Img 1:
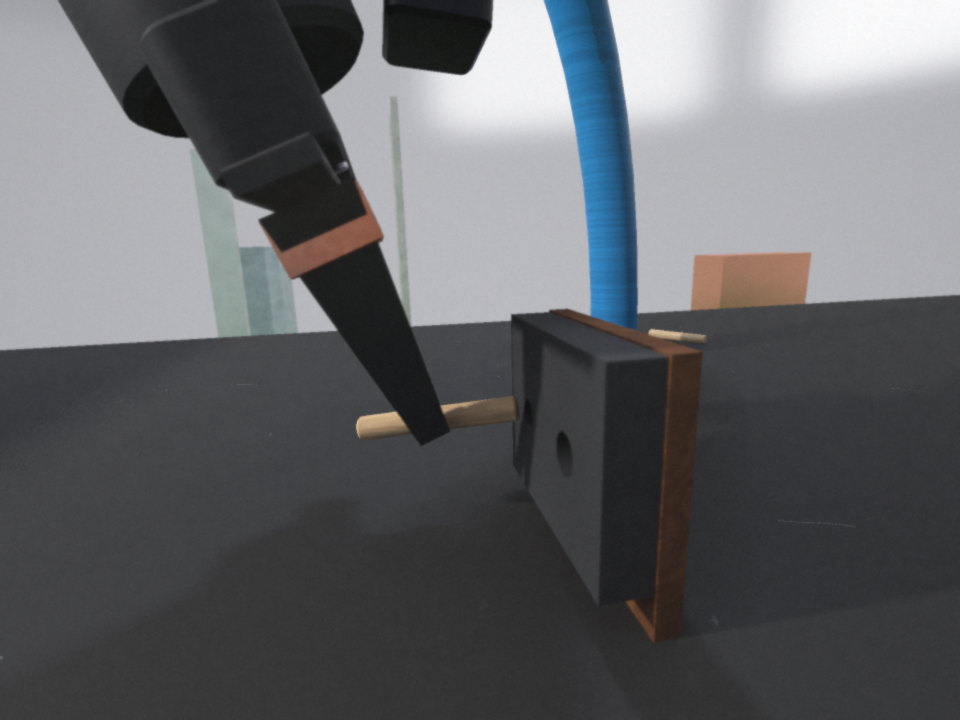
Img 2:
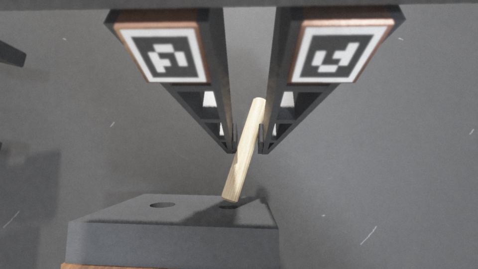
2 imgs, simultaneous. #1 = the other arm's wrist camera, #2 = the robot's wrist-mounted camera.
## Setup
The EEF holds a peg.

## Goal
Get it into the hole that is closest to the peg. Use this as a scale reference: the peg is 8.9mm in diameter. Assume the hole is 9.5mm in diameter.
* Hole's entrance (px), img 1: [527, 413]
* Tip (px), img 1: [517, 408]
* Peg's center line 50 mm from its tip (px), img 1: [383, 425]
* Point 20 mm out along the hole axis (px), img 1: [472, 418]
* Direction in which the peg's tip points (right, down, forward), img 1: [0.98, -0.14, -0.13]
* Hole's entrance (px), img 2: [228, 206]
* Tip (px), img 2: [228, 200]
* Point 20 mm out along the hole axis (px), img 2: [229, 168]
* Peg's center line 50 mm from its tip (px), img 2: [256, 114]
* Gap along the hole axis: 3.6 mm
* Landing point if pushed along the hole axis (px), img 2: [228, 207]
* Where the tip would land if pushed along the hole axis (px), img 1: [527, 407]

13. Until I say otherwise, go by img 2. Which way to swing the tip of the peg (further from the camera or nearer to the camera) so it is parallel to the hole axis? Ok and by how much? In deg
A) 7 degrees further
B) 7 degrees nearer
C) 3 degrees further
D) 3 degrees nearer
A

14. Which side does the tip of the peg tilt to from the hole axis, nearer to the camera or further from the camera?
Nearer

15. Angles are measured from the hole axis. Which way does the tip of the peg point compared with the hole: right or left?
Left

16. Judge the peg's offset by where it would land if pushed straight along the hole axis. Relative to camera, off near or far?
Near

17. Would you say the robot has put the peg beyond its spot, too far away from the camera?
No

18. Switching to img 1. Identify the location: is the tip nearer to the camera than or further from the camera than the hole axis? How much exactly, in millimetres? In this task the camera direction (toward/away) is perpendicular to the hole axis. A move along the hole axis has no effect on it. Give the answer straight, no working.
Nearer, 0.6 mm
